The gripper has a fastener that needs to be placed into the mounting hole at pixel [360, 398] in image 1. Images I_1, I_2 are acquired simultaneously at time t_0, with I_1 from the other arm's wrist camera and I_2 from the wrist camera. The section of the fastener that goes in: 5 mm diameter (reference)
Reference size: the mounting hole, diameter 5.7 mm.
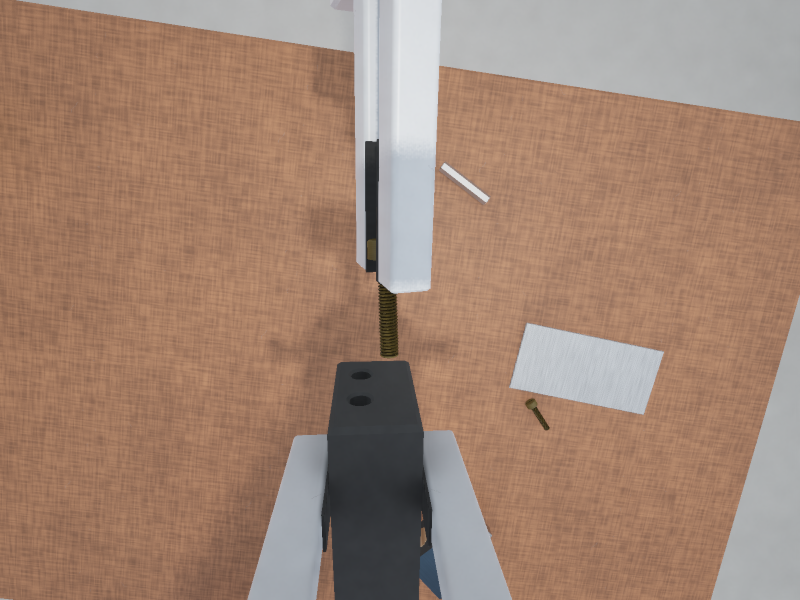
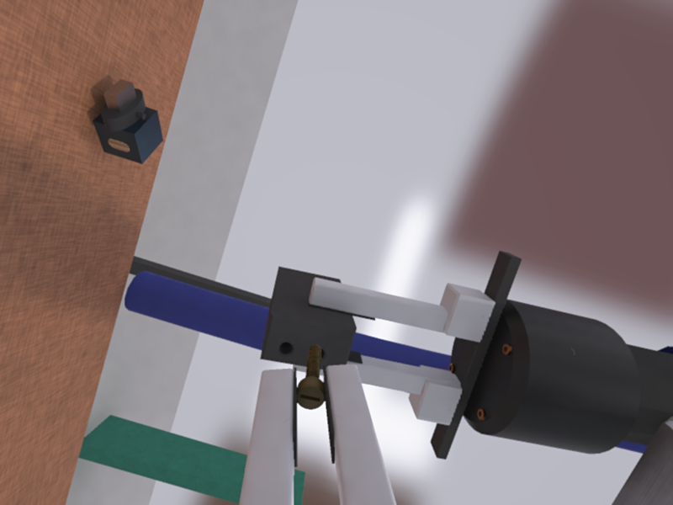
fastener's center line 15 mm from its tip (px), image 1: (387, 299)

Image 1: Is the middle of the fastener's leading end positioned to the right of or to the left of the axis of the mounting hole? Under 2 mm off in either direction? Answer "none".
right

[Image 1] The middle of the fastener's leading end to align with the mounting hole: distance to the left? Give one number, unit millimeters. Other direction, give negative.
7.6
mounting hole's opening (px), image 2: (318, 354)
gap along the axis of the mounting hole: 10.5 mm
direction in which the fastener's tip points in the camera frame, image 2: [-0.01, -0.25, 0.97]
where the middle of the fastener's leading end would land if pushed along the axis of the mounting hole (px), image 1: (389, 391)
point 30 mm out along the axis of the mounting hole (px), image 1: (358, 287)
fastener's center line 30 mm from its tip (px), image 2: (310, 397)
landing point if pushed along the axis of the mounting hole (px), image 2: (313, 337)
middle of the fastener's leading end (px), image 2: (315, 349)
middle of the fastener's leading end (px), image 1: (389, 355)

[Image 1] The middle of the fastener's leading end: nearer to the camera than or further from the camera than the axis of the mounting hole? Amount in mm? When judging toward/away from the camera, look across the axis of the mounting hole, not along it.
further, 3.7 mm
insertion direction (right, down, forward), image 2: [-0.10, -0.25, 0.96]

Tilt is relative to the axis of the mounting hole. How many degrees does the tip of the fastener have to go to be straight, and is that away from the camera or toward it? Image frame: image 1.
5.2°, away from the camera

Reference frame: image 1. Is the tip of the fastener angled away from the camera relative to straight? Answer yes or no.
no
